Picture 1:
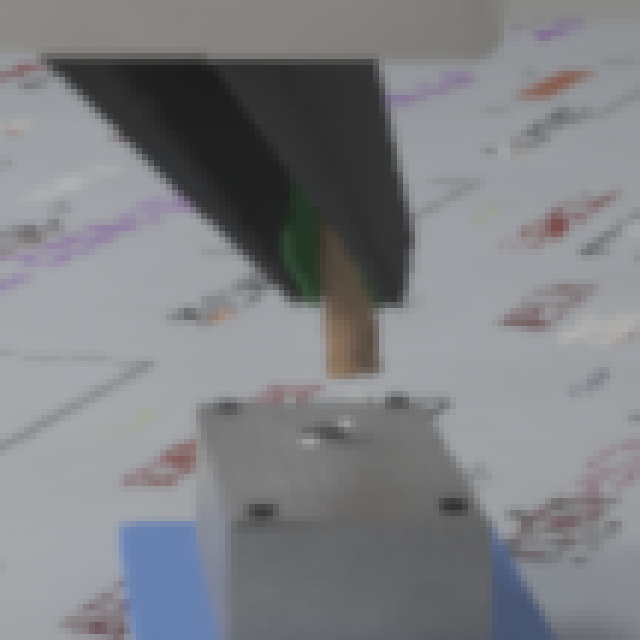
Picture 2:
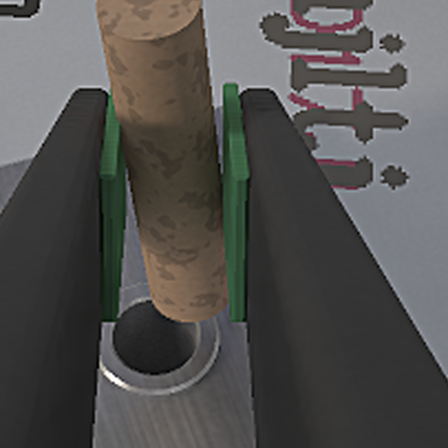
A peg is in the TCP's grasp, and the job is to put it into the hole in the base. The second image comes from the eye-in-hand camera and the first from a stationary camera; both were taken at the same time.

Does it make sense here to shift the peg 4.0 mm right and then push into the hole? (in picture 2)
Not yet. That move goes the wrong way. Swing the peg's tail end 6 degrees right and 4 degrees towards the camera, pivoting on its bottom. Shift the peg 4.0 mm left. Then push it straight in.
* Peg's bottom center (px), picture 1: [354, 374]
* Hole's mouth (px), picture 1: [330, 430]
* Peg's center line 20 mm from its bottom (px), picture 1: [345, 254]
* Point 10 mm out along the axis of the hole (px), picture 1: [330, 371]
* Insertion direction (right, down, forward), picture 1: [0.02, 0.95, 0.30]
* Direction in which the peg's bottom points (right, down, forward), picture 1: [0.09, 0.98, 0.20]
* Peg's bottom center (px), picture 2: [191, 287]
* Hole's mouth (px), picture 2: [155, 335]
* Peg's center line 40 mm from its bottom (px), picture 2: [150, 14]
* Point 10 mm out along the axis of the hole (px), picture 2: [154, 288]
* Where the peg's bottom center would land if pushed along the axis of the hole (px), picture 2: [190, 331]
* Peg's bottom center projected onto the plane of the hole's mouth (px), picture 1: [354, 431]
